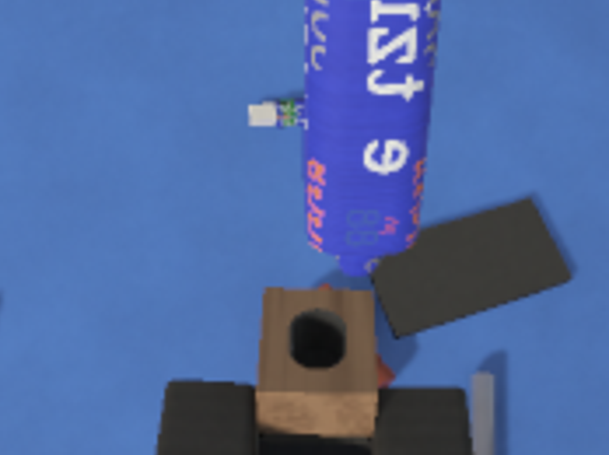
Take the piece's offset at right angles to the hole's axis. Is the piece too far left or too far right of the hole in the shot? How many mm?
Right, 3.3 mm
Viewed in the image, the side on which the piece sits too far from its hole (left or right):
Right
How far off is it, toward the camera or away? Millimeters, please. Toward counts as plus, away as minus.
+2.3 mm
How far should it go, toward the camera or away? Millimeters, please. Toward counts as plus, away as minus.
-2.3 mm
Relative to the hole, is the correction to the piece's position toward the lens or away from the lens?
Away from the lens
